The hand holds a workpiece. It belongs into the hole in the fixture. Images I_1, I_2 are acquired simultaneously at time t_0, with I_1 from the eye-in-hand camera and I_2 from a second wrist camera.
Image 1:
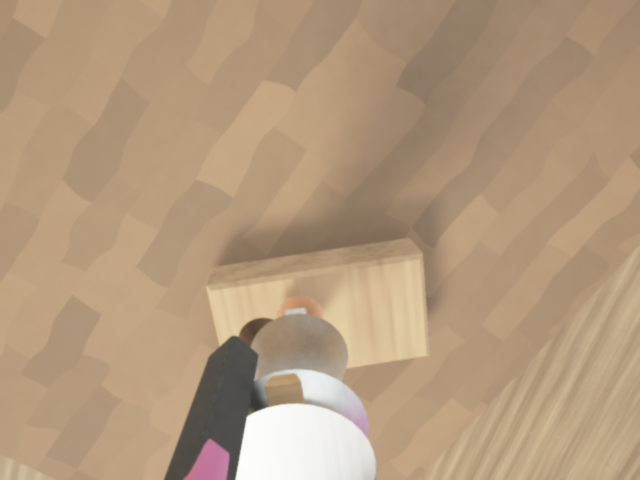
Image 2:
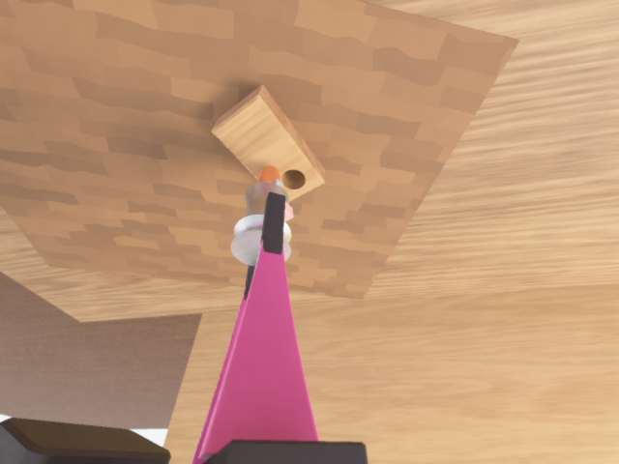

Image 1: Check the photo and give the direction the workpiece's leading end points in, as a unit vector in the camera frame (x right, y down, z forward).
[-0.03, -0.31, 0.95]
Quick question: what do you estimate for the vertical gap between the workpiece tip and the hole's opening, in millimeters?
1.1 mm
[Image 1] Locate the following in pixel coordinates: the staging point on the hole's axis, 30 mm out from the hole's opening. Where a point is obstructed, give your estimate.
(258, 396)
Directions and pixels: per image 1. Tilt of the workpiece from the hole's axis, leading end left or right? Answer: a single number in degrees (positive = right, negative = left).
3
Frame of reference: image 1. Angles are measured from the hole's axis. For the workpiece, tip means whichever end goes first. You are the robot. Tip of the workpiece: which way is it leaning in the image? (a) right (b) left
a
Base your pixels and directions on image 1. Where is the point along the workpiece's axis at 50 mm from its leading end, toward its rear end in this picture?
(297, 414)
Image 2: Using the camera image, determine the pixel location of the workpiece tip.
(270, 172)
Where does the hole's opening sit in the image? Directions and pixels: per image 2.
(293, 179)
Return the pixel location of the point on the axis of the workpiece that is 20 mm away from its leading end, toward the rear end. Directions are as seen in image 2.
(268, 192)
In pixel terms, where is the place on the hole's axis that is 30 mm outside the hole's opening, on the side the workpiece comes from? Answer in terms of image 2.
(291, 208)
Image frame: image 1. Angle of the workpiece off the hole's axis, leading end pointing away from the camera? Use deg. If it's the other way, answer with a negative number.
-1
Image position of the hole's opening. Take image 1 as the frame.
(263, 340)
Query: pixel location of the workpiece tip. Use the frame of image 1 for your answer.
(300, 311)
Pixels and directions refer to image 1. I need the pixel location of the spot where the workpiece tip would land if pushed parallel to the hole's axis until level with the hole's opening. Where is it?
(300, 309)
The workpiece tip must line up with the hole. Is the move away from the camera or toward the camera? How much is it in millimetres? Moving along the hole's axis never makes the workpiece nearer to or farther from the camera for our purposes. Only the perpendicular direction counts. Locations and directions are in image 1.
Away, 11.1 mm
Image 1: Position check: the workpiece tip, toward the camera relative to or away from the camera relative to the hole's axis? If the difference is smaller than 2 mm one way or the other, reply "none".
Toward
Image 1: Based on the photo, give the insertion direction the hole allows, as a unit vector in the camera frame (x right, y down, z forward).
[-0.07, -0.30, 0.95]
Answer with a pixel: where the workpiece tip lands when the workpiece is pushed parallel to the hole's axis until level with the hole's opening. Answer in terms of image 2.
(270, 171)
